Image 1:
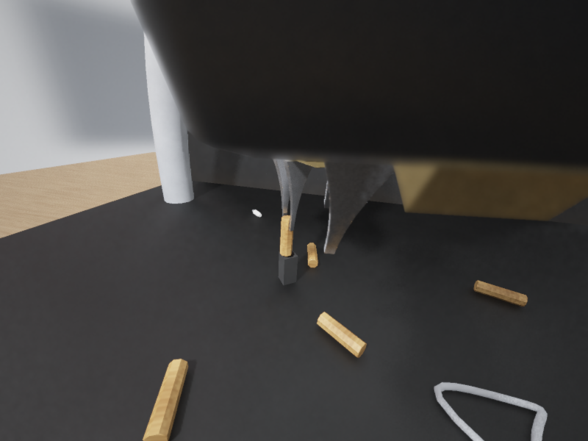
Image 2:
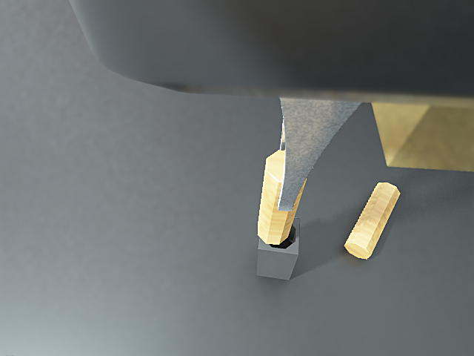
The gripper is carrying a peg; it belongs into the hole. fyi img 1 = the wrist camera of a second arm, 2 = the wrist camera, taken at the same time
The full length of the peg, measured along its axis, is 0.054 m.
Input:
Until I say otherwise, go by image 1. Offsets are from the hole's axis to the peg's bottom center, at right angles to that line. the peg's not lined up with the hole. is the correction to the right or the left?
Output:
to the right

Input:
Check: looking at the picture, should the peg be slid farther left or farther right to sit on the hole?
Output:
Farther right

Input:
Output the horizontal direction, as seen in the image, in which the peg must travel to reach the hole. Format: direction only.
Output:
right

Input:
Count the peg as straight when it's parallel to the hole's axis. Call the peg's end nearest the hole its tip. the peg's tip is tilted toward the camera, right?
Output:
yes

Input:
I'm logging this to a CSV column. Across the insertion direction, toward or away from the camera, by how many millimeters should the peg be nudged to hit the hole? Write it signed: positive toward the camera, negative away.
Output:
-1.5

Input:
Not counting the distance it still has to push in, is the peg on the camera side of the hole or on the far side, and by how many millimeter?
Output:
On the camera side, 1.5 mm.

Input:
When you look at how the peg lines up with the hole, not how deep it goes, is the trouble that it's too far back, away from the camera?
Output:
No
